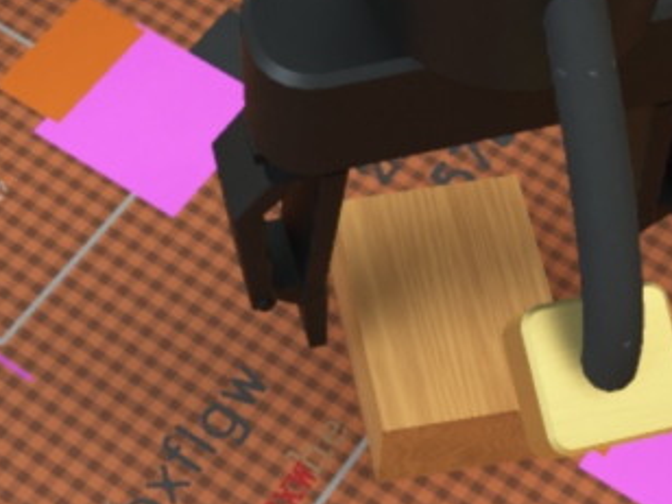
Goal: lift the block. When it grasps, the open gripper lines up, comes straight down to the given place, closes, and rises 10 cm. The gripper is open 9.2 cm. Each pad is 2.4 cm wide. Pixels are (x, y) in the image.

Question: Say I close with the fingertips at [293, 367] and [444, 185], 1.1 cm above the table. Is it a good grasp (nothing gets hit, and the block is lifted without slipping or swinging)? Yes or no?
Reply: No
